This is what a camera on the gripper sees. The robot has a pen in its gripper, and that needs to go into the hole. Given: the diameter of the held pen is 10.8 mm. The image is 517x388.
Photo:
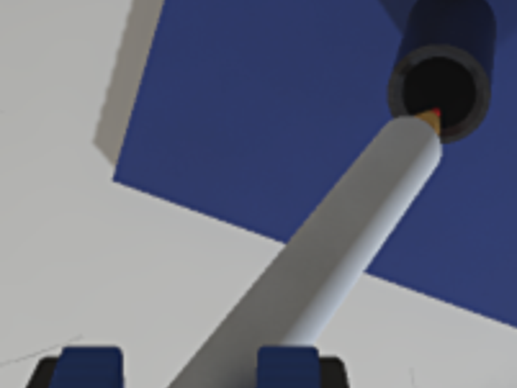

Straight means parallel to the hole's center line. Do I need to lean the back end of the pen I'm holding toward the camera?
Yes.

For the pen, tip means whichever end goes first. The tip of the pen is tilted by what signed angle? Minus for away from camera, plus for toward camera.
+3°

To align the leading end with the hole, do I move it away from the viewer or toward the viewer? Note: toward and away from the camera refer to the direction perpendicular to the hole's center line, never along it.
Toward

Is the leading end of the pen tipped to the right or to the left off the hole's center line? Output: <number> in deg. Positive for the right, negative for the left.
10

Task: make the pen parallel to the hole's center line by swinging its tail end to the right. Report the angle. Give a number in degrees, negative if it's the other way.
10

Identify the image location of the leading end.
(436, 111)

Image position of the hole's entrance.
(438, 95)

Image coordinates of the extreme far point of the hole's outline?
(431, 130)

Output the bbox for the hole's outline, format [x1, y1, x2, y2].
[401, 58, 476, 131]

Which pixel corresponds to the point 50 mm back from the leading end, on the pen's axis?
(355, 218)

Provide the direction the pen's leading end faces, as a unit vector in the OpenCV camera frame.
[0.32, -0.43, 0.85]

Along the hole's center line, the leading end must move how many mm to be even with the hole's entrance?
1 mm

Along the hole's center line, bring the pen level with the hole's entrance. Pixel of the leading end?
(436, 109)
